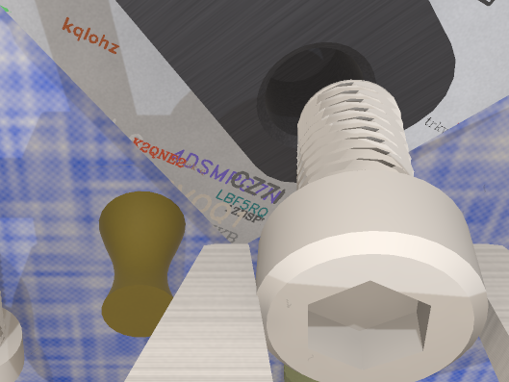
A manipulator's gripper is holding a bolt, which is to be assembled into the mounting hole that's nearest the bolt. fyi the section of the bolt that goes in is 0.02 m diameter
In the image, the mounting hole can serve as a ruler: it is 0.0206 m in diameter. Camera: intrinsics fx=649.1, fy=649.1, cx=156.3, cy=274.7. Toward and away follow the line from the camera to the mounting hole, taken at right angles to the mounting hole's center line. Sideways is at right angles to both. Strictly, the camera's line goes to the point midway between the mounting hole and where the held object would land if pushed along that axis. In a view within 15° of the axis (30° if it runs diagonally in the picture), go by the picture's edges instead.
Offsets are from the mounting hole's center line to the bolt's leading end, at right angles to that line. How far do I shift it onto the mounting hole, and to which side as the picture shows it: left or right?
4.2 mm to the left
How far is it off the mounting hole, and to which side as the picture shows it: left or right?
4.2 mm to the right
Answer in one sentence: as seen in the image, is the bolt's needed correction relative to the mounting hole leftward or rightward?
Its needed correction is leftward.
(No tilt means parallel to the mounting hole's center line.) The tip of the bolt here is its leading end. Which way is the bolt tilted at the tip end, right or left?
Right
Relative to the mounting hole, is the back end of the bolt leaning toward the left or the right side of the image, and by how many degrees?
Toward the left side, 8 degrees
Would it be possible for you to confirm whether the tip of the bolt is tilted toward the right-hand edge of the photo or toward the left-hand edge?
It is tilted toward the right-hand edge.
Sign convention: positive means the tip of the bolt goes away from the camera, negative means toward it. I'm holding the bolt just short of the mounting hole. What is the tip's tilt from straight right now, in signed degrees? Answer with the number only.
5
